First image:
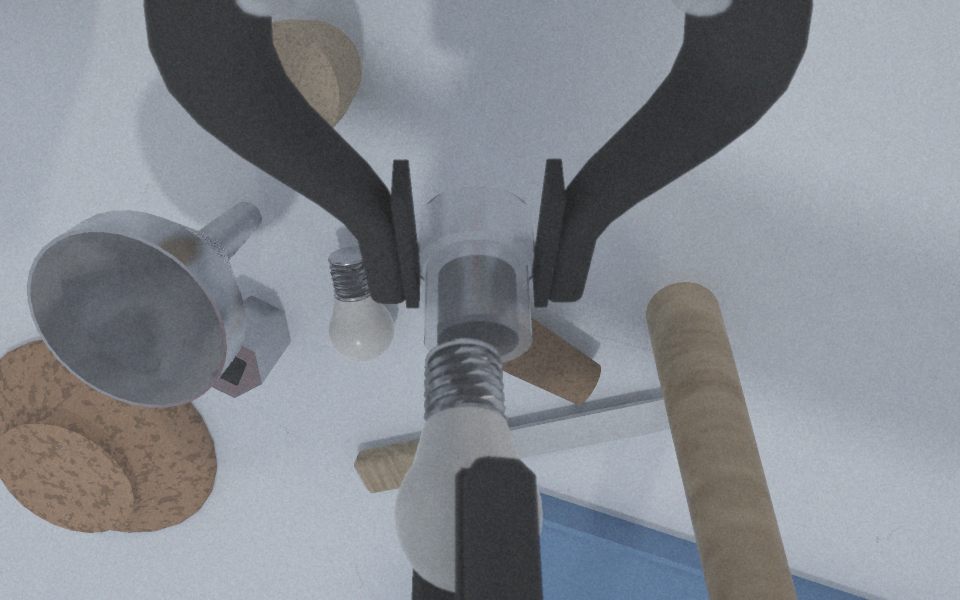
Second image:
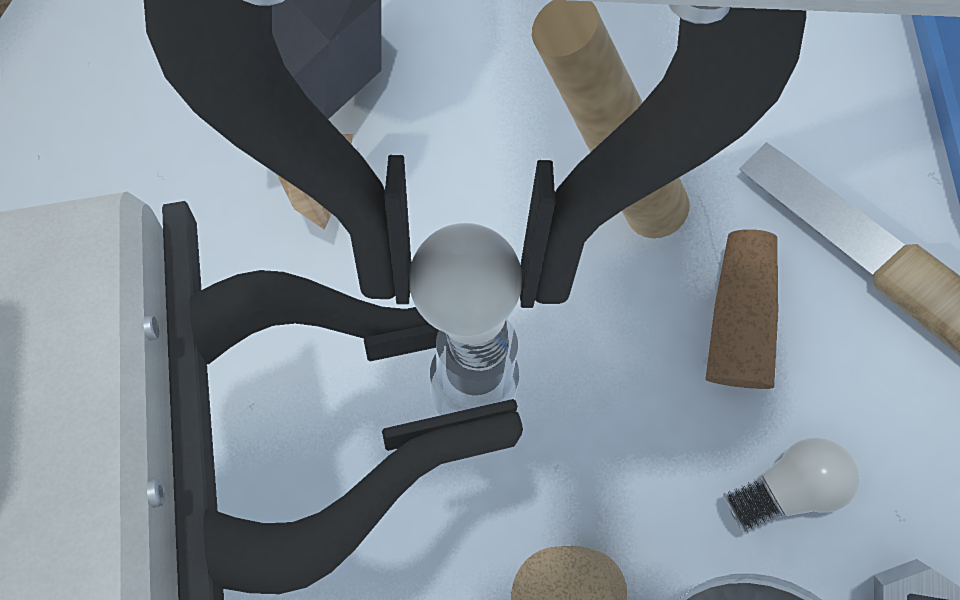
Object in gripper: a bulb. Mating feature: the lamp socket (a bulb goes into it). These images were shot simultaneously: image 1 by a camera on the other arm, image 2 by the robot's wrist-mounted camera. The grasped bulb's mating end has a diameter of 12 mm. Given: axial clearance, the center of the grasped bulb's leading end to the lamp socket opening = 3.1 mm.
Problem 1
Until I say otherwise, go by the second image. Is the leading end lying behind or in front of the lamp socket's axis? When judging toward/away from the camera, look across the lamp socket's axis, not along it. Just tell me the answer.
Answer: in front
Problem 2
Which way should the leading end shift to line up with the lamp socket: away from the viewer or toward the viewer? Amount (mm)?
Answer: away, 2.3 mm
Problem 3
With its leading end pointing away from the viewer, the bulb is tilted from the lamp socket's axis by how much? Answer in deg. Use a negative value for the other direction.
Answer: 1
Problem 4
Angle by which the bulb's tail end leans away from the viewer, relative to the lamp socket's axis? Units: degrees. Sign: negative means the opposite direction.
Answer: -1
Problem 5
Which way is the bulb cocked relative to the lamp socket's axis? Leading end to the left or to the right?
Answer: right
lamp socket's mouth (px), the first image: (478, 341)
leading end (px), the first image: (463, 359)
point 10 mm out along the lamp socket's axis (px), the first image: (479, 401)
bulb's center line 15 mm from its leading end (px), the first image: (466, 447)
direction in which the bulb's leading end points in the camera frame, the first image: [-0.04, -0.77, 0.64]
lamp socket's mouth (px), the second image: (477, 342)
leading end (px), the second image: (480, 345)
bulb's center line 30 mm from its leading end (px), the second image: (461, 261)
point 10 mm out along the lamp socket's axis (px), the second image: (479, 318)
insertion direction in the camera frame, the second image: [-0.04, 0.52, 0.85]
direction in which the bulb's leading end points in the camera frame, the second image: [0.10, 0.51, 0.85]
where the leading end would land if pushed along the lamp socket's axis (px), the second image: (479, 352)
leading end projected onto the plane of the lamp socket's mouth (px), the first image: (462, 341)
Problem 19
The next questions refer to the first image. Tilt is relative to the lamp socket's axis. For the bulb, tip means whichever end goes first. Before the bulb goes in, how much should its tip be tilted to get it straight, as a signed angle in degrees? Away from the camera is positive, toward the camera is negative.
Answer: -8°
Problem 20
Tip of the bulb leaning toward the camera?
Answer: No
